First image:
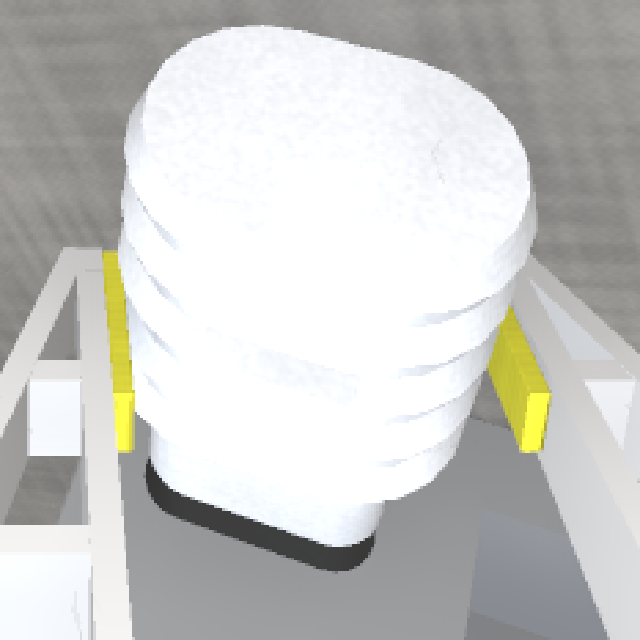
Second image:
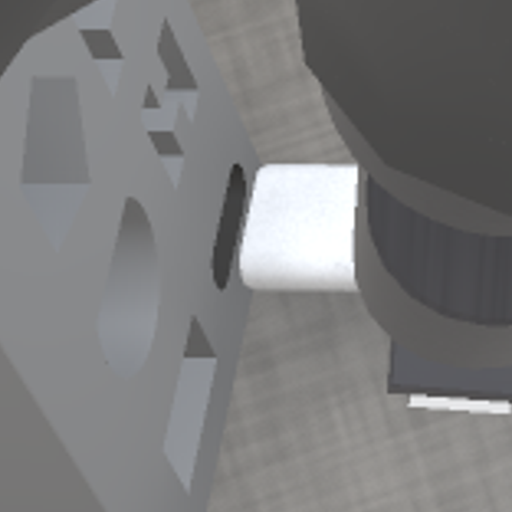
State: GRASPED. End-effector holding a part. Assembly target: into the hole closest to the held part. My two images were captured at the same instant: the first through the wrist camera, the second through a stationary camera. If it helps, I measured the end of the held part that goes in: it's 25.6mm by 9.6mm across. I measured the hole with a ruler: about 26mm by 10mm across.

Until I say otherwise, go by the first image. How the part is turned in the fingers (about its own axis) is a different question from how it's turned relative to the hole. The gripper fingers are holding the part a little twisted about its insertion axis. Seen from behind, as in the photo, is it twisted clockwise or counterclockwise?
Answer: Clockwise

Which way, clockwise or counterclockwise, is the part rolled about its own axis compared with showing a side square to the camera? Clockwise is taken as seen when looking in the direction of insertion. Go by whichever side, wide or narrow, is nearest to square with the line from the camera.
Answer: clockwise

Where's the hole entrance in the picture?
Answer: (258, 501)

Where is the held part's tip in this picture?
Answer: (262, 480)

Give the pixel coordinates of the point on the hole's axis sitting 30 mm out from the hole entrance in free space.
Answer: (288, 357)

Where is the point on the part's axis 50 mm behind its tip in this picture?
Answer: (318, 204)

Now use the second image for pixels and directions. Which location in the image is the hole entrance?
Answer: (229, 226)

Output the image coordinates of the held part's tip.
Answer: (255, 226)

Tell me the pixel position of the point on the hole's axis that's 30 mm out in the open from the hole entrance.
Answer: (390, 229)

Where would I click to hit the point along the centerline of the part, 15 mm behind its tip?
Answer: (335, 227)

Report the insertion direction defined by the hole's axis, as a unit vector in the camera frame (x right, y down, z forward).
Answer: [-1.00, -0.02, 0.08]

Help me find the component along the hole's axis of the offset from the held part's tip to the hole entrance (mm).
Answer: 4.9 mm

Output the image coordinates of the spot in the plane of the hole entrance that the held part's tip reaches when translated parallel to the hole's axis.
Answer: (229, 225)

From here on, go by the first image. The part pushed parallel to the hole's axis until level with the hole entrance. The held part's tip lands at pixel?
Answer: (258, 501)
